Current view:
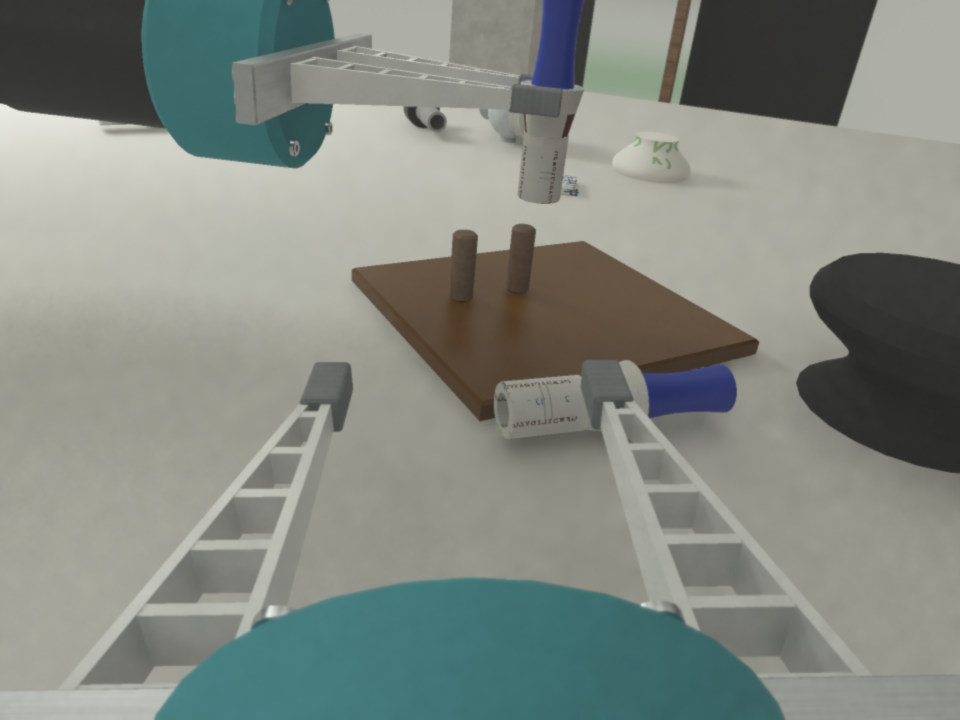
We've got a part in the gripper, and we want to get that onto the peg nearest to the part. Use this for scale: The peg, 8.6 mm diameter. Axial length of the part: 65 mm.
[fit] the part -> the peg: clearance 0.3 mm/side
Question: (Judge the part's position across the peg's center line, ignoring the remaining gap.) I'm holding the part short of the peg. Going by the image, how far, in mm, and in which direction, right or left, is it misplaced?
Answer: 3.6 mm, right

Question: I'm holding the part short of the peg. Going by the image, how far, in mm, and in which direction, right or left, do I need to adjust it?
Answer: 3.6 mm, left

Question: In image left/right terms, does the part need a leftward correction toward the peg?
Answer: Yes
